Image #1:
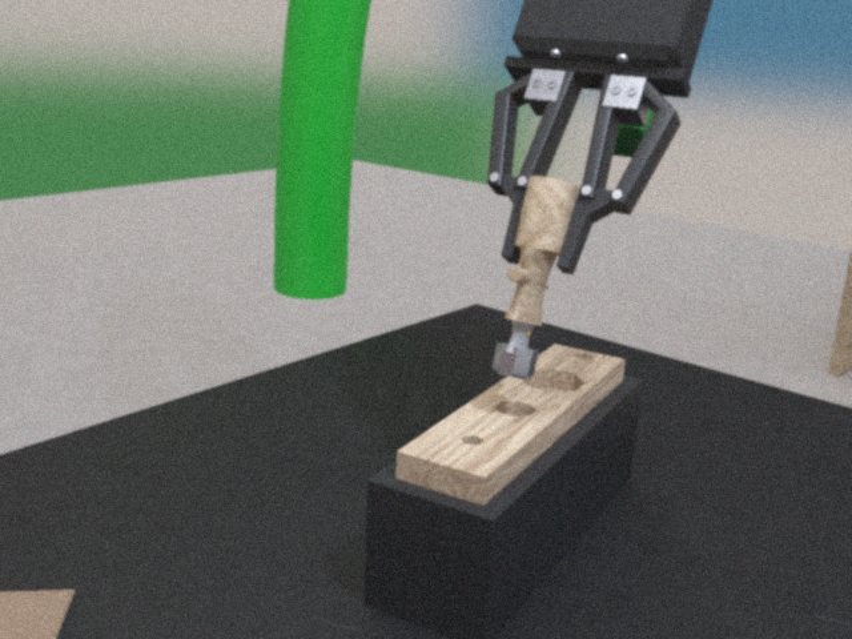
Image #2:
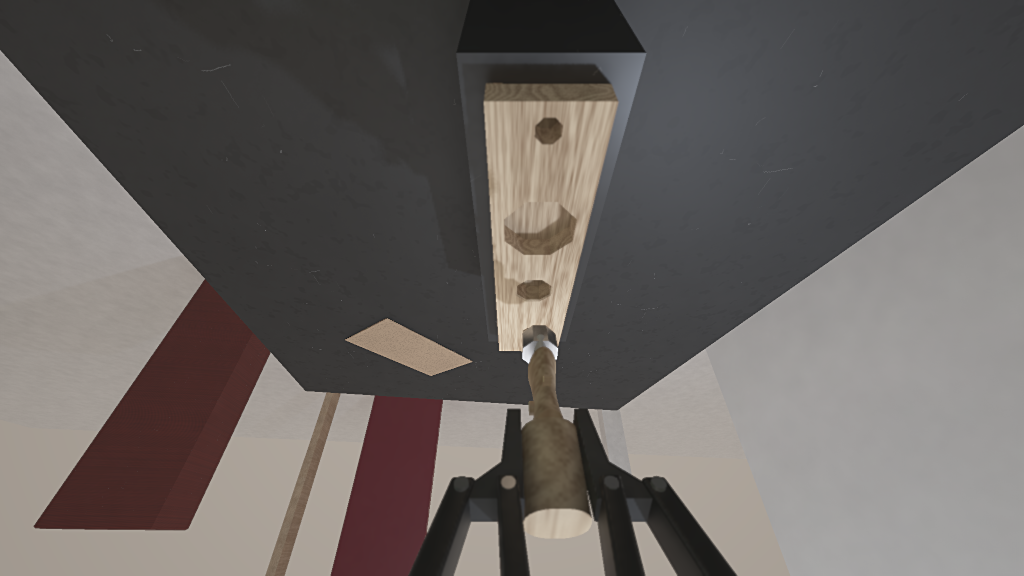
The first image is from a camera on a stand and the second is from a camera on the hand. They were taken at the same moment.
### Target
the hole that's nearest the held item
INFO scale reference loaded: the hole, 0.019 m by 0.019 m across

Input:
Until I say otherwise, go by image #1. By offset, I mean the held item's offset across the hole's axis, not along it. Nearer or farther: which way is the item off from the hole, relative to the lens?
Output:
Nearer
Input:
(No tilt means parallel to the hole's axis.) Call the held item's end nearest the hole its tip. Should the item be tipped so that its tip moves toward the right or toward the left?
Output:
Its tip should move toward the right.
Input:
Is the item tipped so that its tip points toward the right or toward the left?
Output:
Its tip points toward the left.
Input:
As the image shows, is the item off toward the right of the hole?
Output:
No
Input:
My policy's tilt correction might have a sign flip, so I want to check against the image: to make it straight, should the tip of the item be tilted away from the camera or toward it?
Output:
The tip should be tilted away from the camera.
